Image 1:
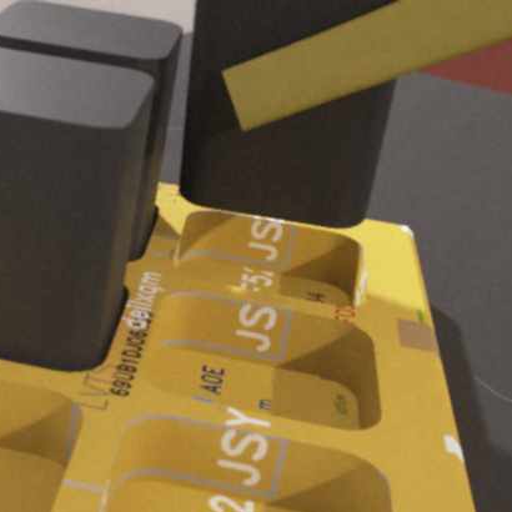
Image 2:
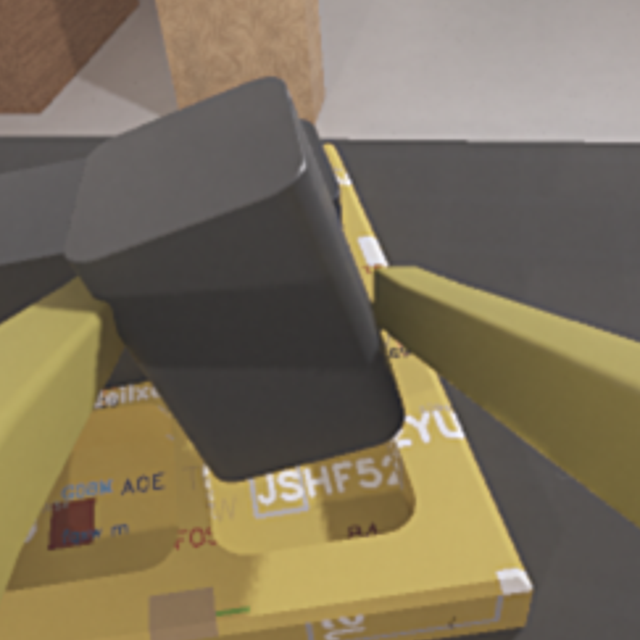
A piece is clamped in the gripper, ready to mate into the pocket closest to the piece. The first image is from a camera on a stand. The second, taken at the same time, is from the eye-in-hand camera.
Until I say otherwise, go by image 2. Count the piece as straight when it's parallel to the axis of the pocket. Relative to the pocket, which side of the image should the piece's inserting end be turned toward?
Left

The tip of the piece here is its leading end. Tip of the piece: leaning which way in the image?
Right

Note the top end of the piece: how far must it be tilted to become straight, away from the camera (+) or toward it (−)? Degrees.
-2.3°

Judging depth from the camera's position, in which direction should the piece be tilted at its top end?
Toward the camera's position

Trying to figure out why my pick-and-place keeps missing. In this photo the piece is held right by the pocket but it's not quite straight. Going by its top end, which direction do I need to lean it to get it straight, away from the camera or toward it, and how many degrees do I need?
Toward the camera, 2.3°

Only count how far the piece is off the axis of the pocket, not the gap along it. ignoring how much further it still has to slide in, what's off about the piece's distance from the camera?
it's too far

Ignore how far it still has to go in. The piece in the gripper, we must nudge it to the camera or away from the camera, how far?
To the camera, 2.6 mm.

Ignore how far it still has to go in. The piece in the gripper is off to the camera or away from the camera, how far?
Away from the camera, 2.6 mm.

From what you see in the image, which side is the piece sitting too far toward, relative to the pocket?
The right

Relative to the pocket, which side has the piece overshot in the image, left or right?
Right

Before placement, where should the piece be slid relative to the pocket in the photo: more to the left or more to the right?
It should be slid more to the left.

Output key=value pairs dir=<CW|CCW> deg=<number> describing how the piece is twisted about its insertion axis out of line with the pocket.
dir=CW deg=3.4
